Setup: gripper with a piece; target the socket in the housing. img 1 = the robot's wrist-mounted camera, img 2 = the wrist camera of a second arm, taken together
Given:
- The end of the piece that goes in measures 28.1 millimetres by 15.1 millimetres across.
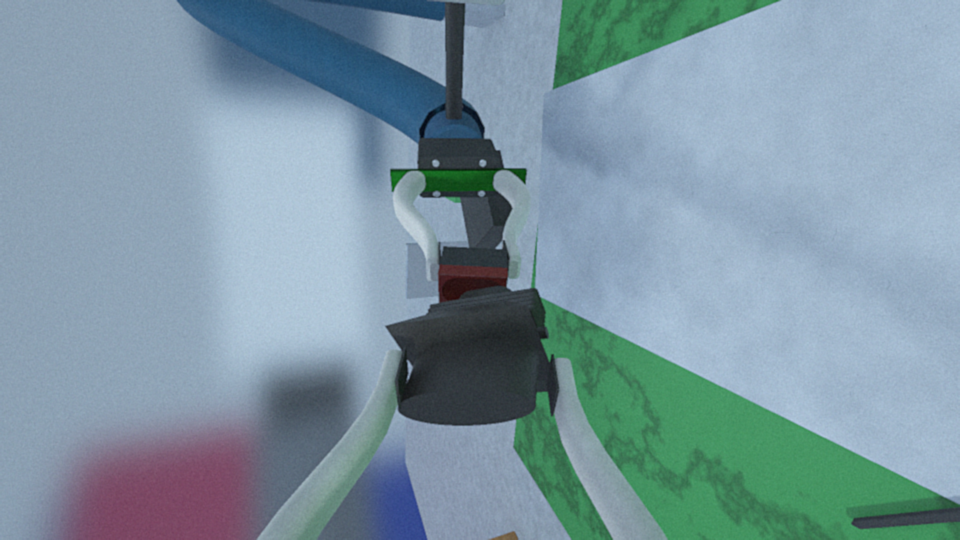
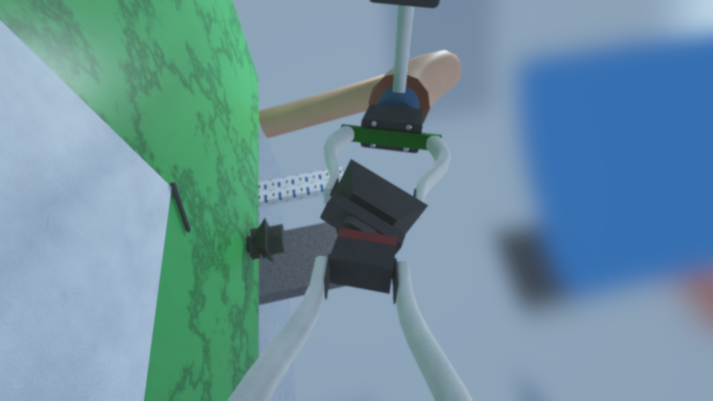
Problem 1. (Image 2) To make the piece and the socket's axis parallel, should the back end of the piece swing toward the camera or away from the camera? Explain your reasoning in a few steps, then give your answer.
Leading end at (356, 237)
50 mm back along its center line: (379, 196)
If it were straight, that would be at (370, 191)
The difference has a component of 2.0 px away from the camera
At about 1.13 px/mm, that's 2.0 / 1.13 = 1.8 mm
Its back end leans asin(1.8 / 50) = 2° that way, so its leading end points toward the camera
Answer: toward
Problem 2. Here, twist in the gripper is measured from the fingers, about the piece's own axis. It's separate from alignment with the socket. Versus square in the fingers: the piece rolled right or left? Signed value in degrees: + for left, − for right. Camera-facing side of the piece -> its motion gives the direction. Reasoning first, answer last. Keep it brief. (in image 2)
Across its leading end, its midline runs from (337, 226) to (375, 249)
Square in the fingers, that would run from (335, 232) to (377, 243)
So it's rolled about 23° right
Answer: -23
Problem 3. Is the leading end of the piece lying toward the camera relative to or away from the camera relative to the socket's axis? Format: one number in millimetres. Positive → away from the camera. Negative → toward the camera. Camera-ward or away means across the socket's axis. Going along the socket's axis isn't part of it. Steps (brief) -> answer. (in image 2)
Image 2: leading end at (356, 237), socket at (367, 244)
Image 1: leading end at (488, 300), socket at (472, 292)
Let g be the gap along the axis, d the offset away from image 2's camera, and s the offset to the right in image 2
s ≈ -7.6 mm
In image 2 it looks 2.1 mm out along the axis: 0.7 g - 0.71 d - 0.02 s = 2.1
In image 1 it looks 3.1 mm out along the axis: 0.63 g + 0.76 d + 0.15 s = 3.1
Solving: g = 4.6 mm, d = 1.8 mm
Answer: 1.8
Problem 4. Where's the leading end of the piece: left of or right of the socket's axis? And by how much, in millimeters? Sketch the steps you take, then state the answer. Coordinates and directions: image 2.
Leading end at (356, 237), socket at (367, 244)
Gap along the axis ≈ 4.6 mm
Pushed straight in, it lands at (354, 242)
Its miss has a component of 13.1 px left
Scale that way ≈ 1.73 px/mm
Offset = 13.1 / 1.73 = 7.6 mm
Answer: 7.6 mm left
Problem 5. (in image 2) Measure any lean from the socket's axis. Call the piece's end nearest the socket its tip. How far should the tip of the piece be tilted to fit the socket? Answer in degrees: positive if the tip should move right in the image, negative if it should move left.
+8°
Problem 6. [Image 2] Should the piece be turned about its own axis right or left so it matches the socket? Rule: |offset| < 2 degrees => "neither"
left
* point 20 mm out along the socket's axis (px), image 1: (469, 321)
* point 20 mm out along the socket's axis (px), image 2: (373, 222)
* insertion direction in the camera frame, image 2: [-0.20, 0.56, -0.81]
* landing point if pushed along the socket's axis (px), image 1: (488, 293)
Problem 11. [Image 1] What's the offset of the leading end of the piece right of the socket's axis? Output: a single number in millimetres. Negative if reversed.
7.7
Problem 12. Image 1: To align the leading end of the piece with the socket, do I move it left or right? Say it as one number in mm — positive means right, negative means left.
-7.7
